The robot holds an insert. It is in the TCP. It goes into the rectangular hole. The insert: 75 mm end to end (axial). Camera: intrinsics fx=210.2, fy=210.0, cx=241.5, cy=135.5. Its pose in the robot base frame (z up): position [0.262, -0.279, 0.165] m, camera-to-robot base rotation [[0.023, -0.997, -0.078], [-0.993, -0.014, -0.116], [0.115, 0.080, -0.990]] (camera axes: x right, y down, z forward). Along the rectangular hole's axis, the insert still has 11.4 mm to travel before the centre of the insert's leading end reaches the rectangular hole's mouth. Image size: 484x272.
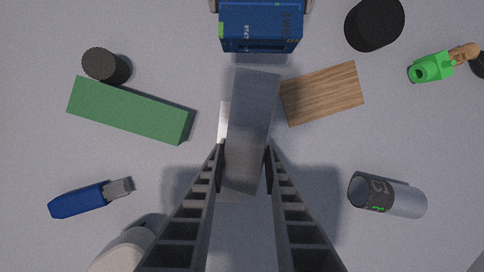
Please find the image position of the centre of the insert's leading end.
(259, 71)

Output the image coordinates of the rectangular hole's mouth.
(260, 48)

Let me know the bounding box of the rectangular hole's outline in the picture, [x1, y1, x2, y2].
[237, 44, 285, 51]

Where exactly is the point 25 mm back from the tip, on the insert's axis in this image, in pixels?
(251, 114)

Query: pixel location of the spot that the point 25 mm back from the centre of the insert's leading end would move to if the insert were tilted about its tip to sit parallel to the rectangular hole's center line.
(258, 116)

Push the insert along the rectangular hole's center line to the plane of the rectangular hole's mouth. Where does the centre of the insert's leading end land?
(260, 50)

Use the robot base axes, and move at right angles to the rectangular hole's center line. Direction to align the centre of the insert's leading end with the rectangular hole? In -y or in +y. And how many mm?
0.2 mm +y

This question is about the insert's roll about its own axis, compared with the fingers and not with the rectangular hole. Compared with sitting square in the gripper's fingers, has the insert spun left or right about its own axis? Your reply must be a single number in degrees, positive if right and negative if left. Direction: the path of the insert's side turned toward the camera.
-18

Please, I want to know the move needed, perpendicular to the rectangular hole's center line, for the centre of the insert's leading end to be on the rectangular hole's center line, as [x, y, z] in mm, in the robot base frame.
[0.0, 0.2, 2.5]

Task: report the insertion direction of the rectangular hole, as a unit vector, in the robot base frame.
[1.00, 0.00, -0.01]

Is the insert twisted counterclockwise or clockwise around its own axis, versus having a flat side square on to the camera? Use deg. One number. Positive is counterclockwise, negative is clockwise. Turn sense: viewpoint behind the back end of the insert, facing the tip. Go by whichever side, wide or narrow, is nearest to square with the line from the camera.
14

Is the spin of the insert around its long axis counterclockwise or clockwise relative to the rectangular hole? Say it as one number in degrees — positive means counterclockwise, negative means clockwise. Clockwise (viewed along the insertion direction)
17

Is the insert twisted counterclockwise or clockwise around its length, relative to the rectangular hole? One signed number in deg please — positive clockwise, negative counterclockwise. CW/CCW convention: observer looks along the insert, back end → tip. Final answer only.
-17

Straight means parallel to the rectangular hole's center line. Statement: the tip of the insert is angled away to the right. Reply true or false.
true

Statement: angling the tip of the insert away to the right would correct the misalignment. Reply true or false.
false

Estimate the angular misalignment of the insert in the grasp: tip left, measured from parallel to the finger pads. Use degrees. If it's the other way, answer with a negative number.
-8

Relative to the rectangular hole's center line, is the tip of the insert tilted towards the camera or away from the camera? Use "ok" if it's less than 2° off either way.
Towards
